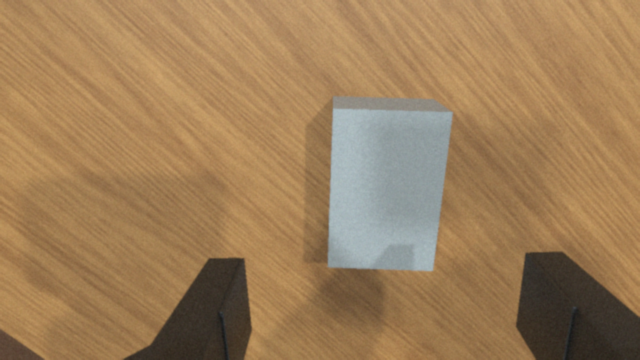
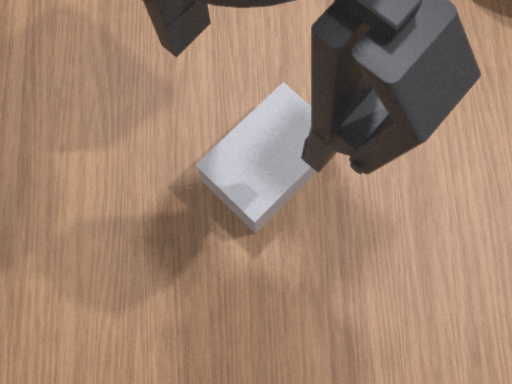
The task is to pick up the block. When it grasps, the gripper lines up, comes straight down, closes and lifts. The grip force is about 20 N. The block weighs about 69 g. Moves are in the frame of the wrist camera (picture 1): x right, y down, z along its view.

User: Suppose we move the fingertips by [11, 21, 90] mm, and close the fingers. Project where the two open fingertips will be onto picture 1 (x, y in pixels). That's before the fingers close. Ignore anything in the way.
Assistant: [306, 287] and [450, 285]

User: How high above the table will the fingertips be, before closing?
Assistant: 13 mm

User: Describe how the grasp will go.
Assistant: The fingers miss it, and close on air.

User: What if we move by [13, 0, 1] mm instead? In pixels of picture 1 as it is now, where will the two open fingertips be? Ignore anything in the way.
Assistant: [304, 293] and [573, 289]

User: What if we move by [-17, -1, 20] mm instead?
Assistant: [201, 273] and [426, 269]

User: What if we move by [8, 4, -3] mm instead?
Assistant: [282, 317] and [564, 313]

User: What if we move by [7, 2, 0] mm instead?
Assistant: [279, 303] and [551, 299]

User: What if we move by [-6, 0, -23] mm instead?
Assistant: [196, 328] and [547, 323]

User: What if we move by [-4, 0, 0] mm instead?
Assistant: [233, 294] and [504, 290]

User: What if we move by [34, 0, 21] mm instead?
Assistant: [378, 275] and [605, 271]

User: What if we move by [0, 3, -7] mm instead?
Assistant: [243, 318] and [535, 314]
